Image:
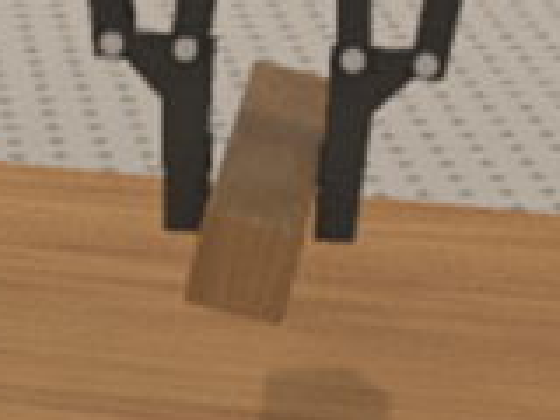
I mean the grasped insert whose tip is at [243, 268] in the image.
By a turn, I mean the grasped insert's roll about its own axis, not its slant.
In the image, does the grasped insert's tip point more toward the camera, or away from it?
Toward

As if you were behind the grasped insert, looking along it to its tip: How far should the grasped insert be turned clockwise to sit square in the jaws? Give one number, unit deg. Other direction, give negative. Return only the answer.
11

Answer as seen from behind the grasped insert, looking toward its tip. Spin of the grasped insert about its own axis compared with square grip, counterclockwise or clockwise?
Counterclockwise

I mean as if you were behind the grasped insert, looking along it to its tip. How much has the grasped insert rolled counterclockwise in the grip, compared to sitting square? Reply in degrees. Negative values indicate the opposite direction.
11
